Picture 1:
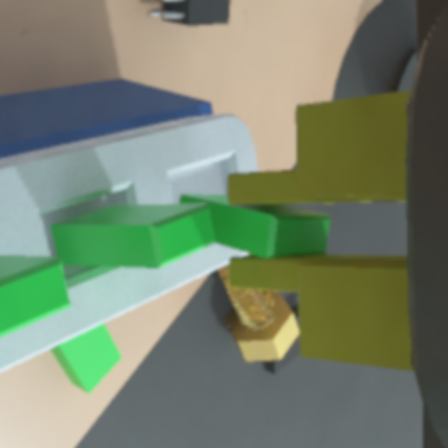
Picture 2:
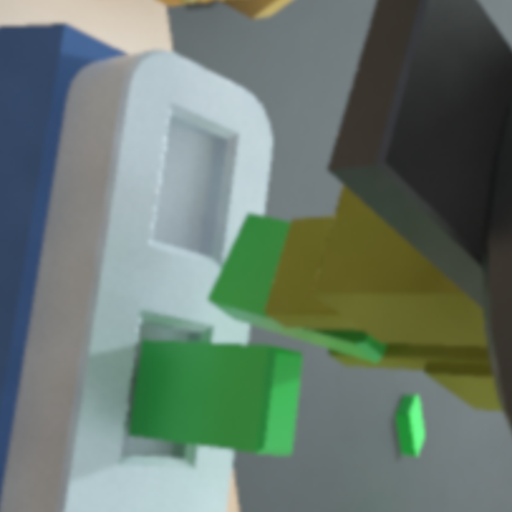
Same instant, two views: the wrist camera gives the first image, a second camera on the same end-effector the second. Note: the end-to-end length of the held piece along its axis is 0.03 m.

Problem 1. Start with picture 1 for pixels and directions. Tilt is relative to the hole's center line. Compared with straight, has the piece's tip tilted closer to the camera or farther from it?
Farther from the camera.
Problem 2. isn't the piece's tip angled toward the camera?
no
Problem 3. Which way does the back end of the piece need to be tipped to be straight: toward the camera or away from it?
The back end needs to be tipped away from the camera.
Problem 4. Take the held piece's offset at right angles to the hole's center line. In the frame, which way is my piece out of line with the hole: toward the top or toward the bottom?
bottom
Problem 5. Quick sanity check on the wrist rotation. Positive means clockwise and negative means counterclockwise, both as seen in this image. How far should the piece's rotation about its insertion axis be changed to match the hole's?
-13.8°
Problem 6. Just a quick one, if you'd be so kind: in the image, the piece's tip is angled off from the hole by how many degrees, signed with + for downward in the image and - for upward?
-9.4°
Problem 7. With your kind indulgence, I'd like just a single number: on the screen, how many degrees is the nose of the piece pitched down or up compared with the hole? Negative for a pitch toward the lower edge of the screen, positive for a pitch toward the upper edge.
+9.4°
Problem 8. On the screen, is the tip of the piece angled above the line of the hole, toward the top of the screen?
Yes
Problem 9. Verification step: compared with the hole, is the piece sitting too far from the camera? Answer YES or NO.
NO
